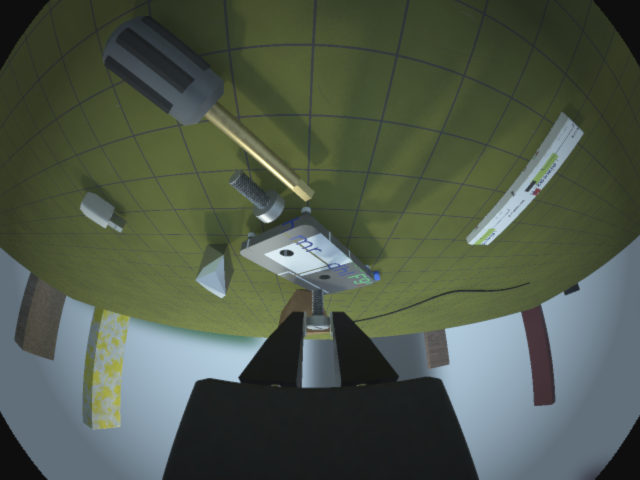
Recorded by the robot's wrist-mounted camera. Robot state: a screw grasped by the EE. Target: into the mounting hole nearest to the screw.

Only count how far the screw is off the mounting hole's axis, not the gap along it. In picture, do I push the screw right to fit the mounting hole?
Yes
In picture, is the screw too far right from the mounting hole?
No
